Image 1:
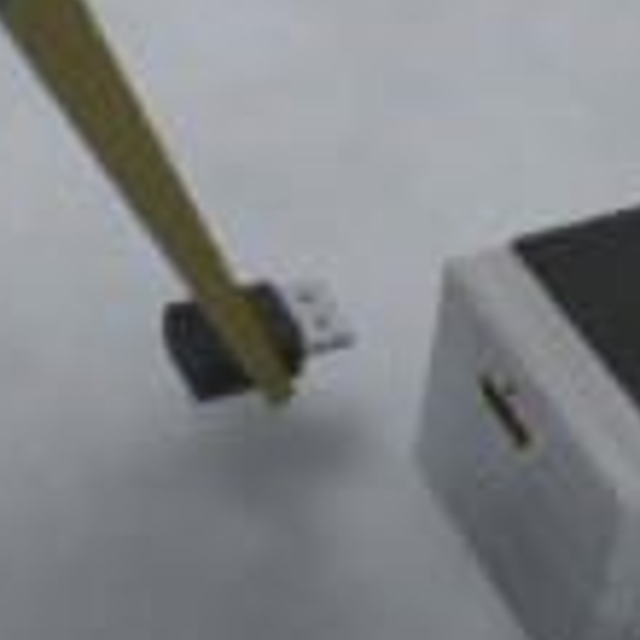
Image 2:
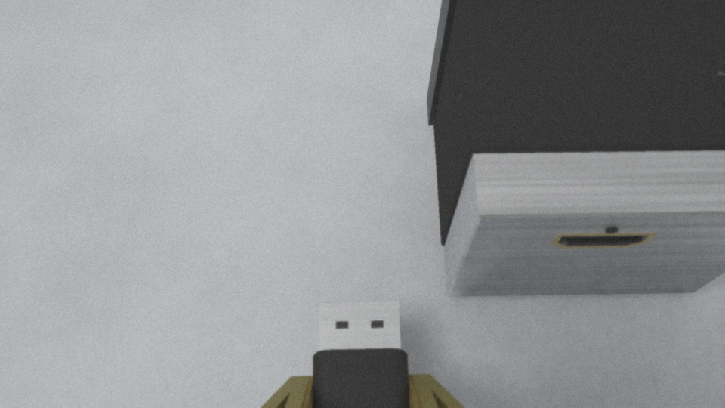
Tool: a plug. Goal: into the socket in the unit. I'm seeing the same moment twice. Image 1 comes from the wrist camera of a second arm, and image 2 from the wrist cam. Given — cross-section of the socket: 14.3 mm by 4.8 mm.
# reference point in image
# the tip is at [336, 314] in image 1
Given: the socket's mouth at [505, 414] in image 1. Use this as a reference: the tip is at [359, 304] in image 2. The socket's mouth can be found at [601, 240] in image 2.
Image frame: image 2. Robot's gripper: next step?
Move the plug 42.1 mm right and 6.3 mm towards the camera. Then guide it straight in.
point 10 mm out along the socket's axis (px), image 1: [443, 433]
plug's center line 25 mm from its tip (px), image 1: [191, 352]
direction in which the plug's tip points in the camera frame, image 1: [0.91, -0.20, 0.37]
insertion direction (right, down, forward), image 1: [0.91, -0.19, 0.36]
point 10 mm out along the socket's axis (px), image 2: [610, 299]
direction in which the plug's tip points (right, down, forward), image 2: [-0.02, -0.92, 0.40]
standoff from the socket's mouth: 6.5 mm
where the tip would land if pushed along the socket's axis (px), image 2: [358, 269]
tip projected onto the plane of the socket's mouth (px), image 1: [373, 305]
